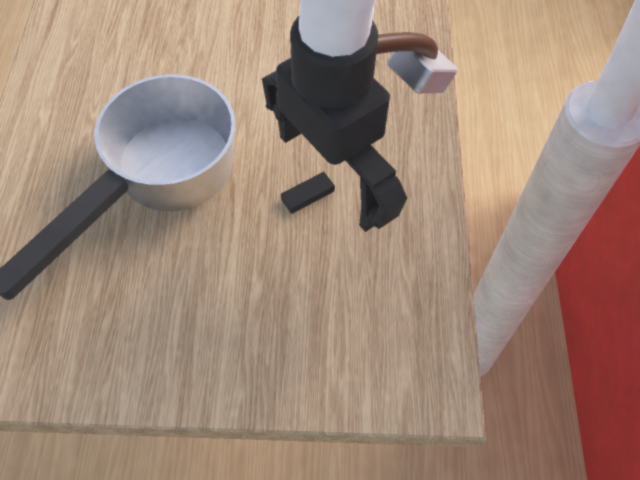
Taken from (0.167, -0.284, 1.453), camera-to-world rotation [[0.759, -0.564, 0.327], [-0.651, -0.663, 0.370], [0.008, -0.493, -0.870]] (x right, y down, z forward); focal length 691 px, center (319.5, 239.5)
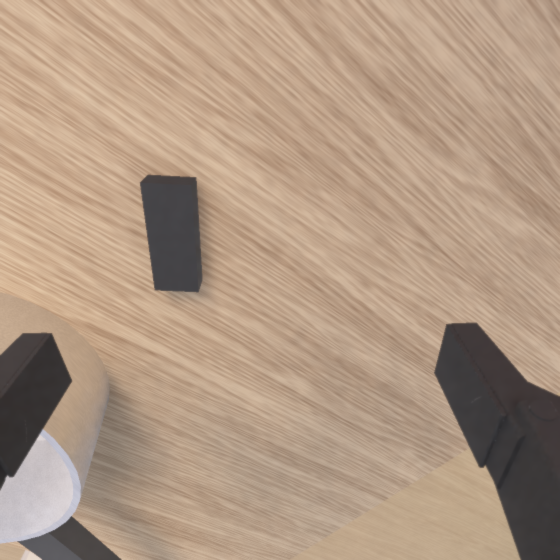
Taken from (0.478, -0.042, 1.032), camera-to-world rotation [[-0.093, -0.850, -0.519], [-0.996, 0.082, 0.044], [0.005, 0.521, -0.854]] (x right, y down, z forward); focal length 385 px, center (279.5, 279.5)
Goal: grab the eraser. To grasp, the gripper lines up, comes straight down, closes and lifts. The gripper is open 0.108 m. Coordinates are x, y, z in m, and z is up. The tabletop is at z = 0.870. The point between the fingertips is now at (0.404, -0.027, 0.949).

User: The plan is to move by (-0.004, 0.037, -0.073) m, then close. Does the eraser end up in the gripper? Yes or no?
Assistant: Yes
